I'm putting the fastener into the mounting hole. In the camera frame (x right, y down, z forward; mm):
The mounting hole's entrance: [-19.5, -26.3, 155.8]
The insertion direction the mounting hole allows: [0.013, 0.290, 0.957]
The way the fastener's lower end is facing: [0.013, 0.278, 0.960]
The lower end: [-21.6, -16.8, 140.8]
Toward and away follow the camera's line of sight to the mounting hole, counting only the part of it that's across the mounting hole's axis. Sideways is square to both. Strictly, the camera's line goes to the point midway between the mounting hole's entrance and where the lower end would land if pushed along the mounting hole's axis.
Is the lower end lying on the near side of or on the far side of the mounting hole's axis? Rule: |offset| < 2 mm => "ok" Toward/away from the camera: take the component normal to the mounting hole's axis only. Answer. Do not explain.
near side

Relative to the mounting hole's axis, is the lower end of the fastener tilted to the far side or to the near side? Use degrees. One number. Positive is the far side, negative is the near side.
+0.7

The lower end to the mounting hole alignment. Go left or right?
right
